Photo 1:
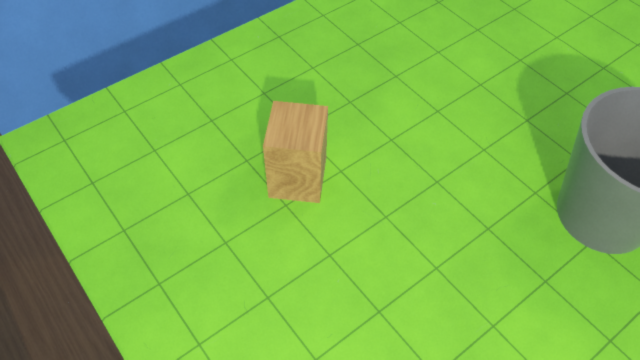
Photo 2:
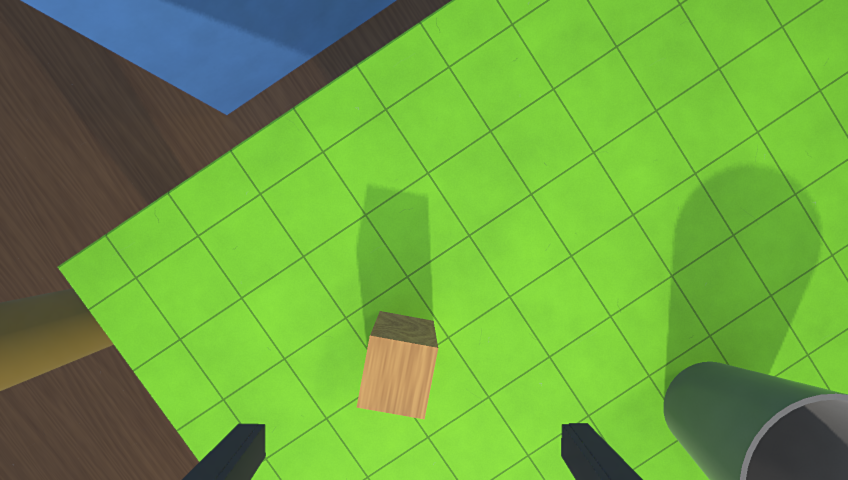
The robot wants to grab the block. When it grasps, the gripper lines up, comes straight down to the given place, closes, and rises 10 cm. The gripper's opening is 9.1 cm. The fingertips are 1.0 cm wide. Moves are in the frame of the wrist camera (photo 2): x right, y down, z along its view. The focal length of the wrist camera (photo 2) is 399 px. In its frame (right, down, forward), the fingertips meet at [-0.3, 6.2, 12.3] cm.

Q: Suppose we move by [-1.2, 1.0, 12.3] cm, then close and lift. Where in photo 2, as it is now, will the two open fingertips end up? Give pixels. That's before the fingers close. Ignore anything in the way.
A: [325, 356] and [473, 357]

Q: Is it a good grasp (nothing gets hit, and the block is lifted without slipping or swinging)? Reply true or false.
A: true
